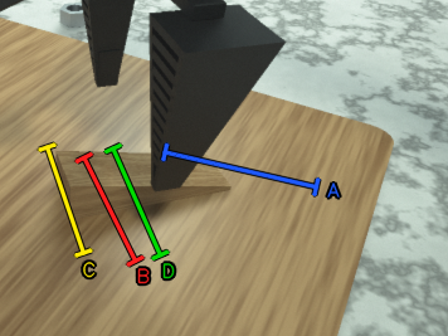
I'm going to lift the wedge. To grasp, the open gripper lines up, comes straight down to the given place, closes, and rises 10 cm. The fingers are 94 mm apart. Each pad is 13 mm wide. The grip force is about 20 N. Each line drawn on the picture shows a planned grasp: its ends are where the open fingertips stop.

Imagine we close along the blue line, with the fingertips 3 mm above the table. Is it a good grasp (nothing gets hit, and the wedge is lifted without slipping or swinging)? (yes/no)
no
